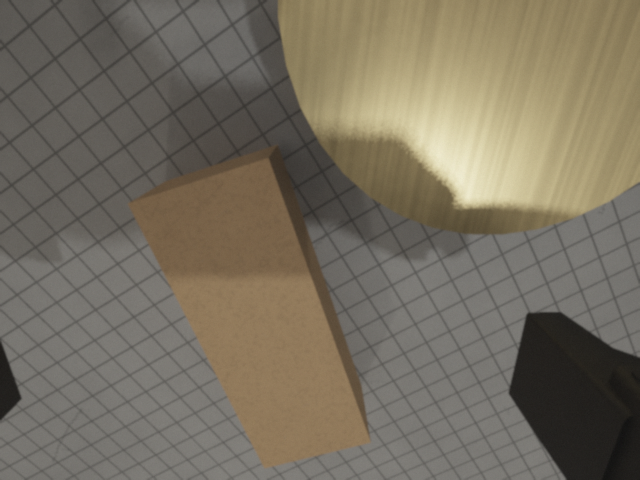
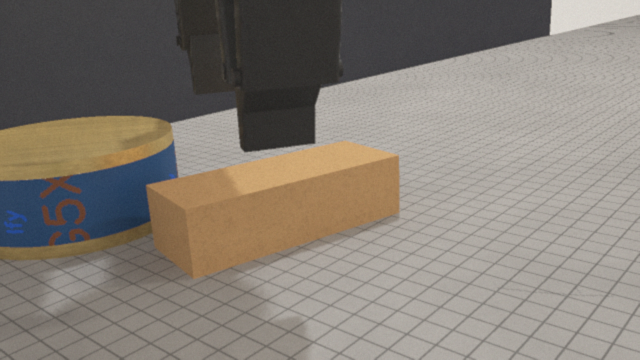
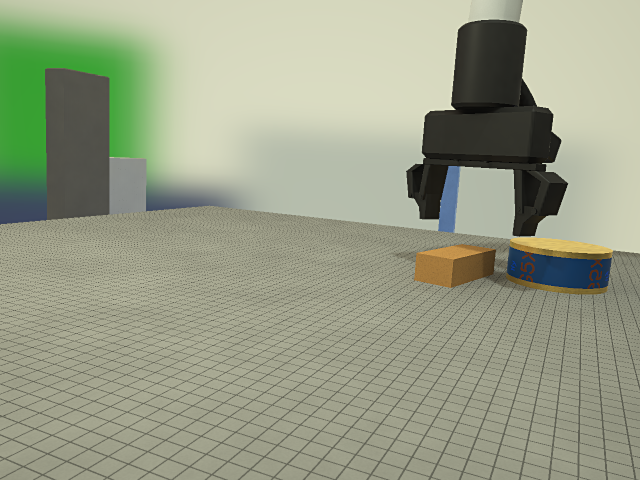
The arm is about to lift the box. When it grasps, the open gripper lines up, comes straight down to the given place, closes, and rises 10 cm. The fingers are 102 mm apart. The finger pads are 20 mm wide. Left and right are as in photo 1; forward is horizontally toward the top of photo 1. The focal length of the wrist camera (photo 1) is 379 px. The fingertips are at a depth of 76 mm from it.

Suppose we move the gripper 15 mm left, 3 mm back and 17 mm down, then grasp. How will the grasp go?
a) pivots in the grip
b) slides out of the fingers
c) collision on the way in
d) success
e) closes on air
e

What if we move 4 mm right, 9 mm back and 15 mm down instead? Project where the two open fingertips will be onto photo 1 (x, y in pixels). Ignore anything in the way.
(81, 349) and (493, 346)

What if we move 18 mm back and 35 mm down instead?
(113, 331) and (450, 328)

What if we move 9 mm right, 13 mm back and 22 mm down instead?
(120, 346) and (501, 343)

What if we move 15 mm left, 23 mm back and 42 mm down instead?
(78, 334) and (393, 332)
